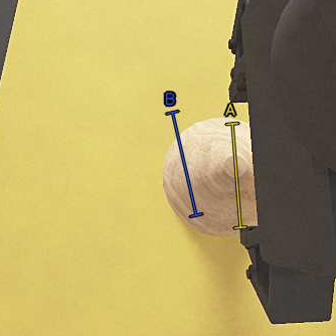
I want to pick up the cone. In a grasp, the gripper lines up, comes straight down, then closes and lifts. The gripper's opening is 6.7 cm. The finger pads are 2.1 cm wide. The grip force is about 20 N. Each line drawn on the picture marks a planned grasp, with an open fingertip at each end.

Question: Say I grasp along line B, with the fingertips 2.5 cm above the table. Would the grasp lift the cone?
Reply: No
